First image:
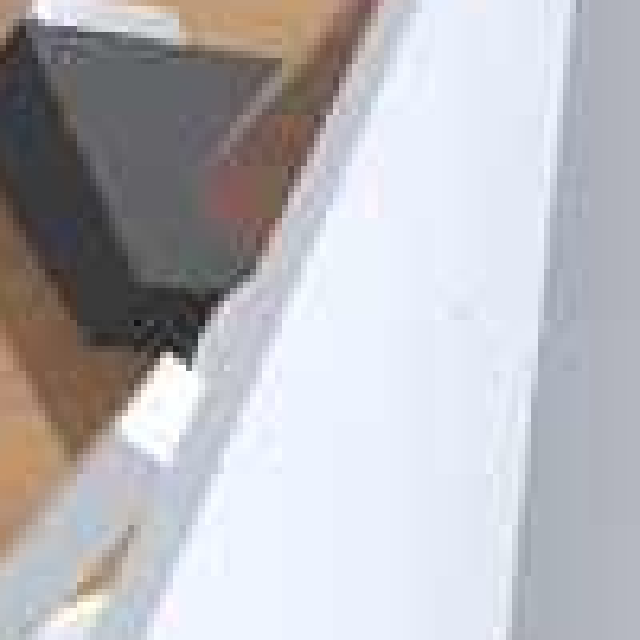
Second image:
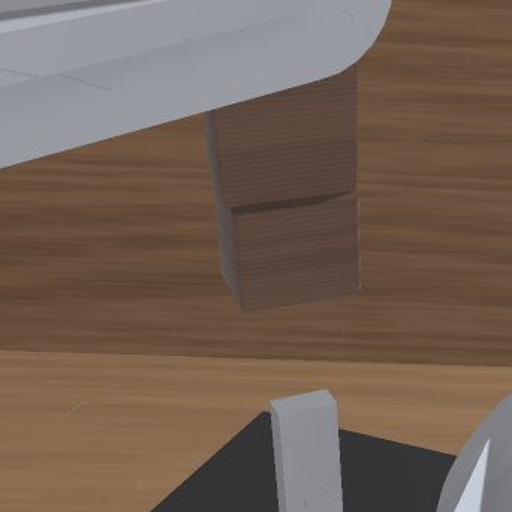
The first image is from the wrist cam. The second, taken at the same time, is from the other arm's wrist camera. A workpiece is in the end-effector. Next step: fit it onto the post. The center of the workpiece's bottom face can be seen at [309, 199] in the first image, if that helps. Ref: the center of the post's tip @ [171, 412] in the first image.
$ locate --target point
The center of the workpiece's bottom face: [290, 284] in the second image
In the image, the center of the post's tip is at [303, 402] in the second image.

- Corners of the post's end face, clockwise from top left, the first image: [167, 352], [223, 396], [175, 473], [117, 428]
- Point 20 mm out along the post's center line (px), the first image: [444, 91]
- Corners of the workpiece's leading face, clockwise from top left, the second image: [219, 273], [335, 255], [362, 294], [242, 315]
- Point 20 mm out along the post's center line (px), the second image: [289, 212]
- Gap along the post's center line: 12.2 mm
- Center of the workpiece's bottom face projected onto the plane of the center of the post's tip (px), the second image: [299, 395]
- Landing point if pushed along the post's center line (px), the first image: [146, 392]
